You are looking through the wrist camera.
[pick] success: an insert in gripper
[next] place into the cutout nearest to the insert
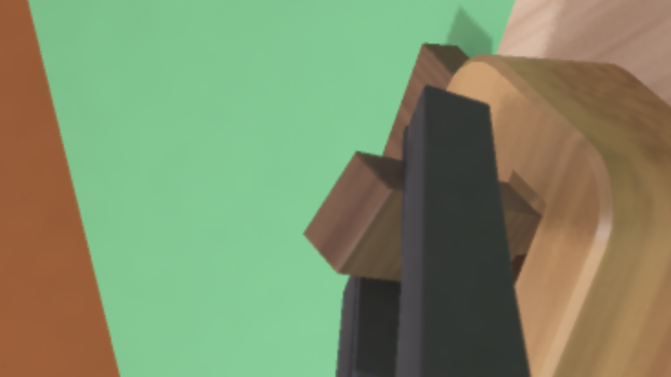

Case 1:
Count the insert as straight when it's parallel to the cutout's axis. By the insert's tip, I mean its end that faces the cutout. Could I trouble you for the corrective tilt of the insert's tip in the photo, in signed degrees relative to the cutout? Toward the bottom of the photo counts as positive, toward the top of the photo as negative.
-6°
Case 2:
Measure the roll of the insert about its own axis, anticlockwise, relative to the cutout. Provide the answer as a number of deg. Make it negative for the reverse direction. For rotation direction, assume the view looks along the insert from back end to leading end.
-4
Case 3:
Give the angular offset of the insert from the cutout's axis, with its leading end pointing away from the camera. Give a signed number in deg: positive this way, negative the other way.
18
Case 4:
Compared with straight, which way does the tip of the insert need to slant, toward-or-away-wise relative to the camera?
Toward the camera
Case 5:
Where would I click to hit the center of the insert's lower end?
[500, 237]
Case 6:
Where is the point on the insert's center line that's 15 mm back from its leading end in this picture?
[421, 224]
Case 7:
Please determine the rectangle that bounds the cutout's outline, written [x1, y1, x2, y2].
[480, 169, 547, 291]
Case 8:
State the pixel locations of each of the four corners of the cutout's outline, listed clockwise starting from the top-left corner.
[512, 169], [547, 204], [513, 291], [480, 254]
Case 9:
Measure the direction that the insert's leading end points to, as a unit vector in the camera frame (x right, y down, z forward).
[0.63, 0.12, 0.77]
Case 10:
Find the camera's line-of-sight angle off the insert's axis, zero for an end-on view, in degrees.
36°
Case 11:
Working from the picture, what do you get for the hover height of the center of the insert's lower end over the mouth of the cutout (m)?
0.002 m
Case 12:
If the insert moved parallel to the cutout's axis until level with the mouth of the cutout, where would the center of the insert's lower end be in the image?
[514, 237]
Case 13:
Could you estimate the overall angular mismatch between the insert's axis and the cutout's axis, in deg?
19°
